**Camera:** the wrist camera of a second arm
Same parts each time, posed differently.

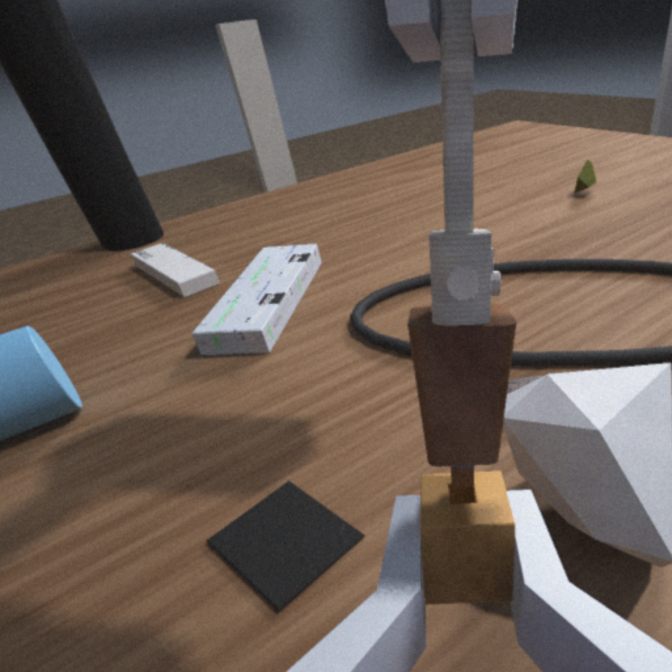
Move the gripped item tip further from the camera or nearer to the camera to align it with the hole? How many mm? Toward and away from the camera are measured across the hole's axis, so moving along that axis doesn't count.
0.0 mm
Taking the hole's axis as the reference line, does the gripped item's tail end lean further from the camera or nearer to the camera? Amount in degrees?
0 degrees
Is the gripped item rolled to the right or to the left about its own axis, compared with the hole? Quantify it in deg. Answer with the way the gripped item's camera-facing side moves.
0 degrees
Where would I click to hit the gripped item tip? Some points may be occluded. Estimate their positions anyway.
(461, 478)

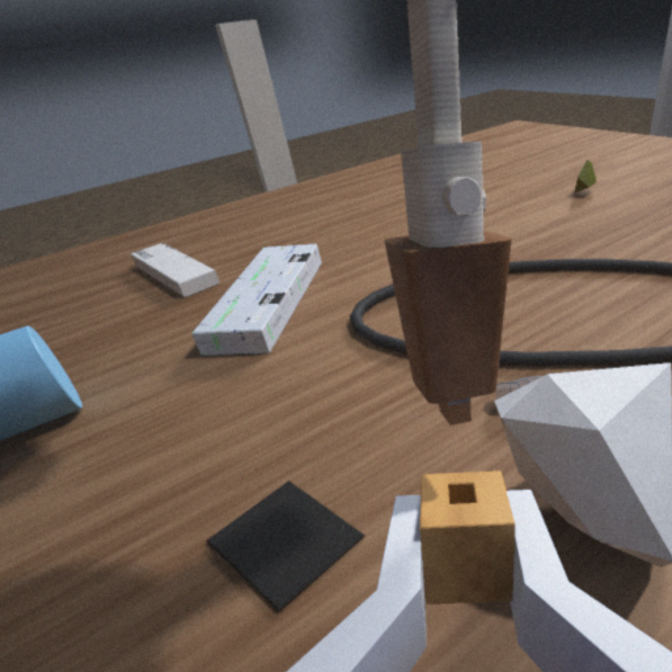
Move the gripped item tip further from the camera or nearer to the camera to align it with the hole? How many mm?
3.1 mm nearer
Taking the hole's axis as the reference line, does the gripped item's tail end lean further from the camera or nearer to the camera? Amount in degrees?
4 degrees nearer
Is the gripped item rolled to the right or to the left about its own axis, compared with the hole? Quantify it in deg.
16 degrees right
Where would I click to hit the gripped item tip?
(455, 416)

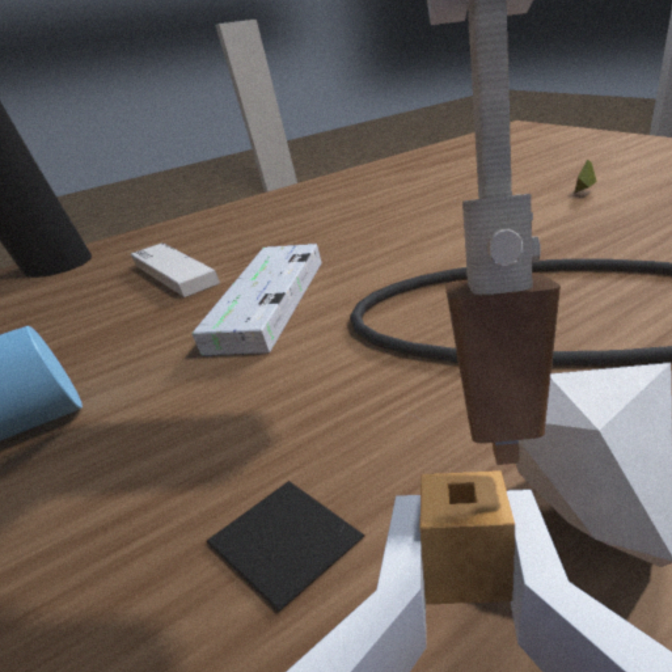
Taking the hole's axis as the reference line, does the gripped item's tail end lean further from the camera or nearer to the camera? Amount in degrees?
0 degrees
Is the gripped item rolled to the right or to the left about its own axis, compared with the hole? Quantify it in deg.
0 degrees
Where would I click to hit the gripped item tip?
(505, 456)

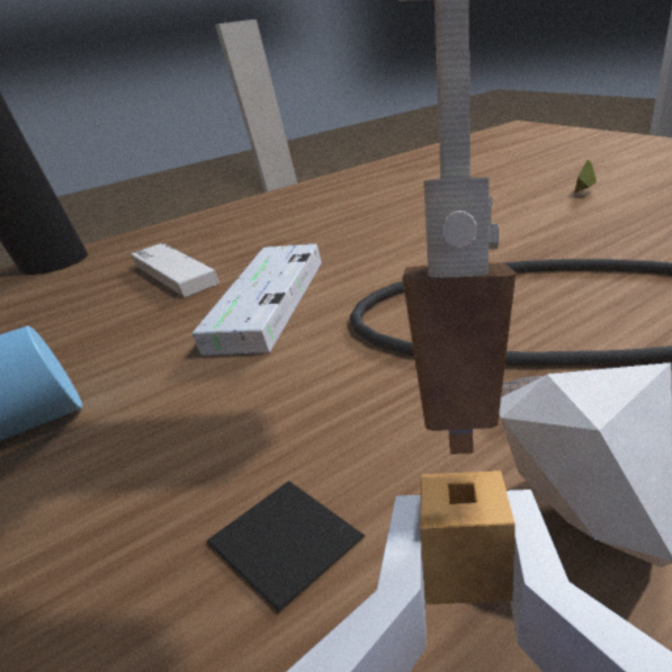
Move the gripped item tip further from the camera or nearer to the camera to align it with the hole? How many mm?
0.0 mm
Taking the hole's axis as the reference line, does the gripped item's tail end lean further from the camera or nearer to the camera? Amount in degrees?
0 degrees
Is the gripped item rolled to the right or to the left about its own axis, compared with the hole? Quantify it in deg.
0 degrees
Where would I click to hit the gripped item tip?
(460, 446)

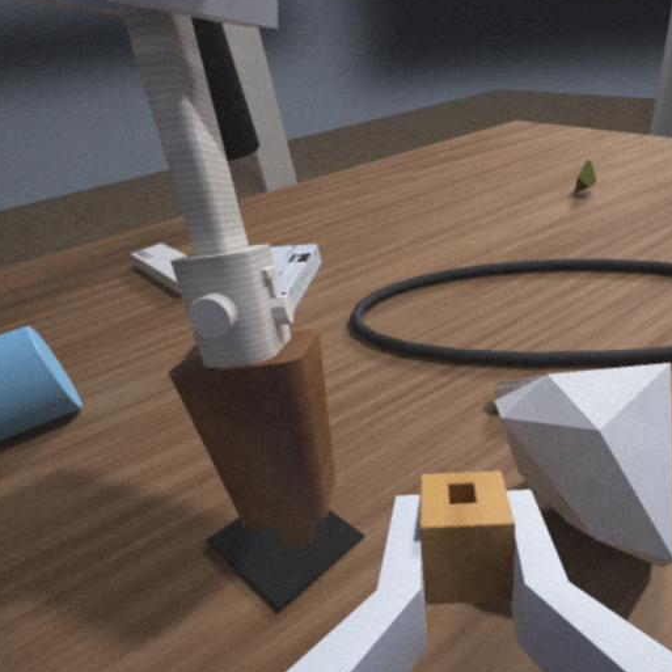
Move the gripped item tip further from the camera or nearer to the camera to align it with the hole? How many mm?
10.9 mm further
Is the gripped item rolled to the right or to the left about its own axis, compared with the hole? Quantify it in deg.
2 degrees right
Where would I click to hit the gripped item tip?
(301, 534)

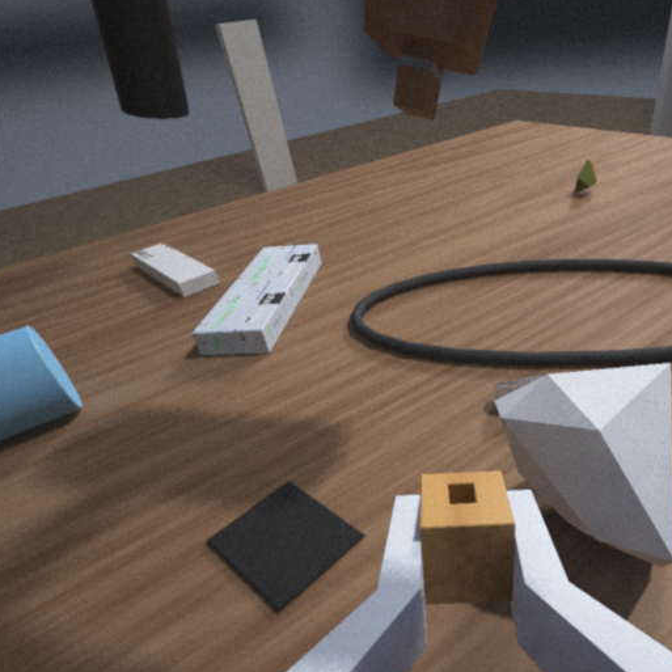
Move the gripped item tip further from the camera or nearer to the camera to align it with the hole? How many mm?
3.8 mm further
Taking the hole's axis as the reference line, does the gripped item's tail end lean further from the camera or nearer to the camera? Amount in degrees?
1 degree nearer
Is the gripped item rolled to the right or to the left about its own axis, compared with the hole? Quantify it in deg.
13 degrees left
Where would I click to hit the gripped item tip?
(414, 112)

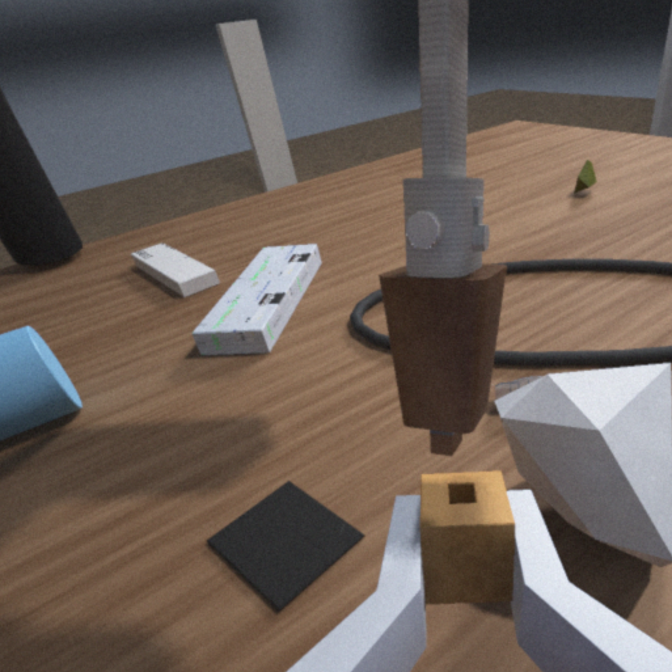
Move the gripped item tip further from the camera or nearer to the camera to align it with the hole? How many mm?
0.6 mm further
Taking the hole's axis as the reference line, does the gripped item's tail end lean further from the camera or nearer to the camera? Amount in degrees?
1 degree nearer
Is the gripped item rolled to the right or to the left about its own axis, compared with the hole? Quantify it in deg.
19 degrees left
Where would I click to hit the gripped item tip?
(446, 447)
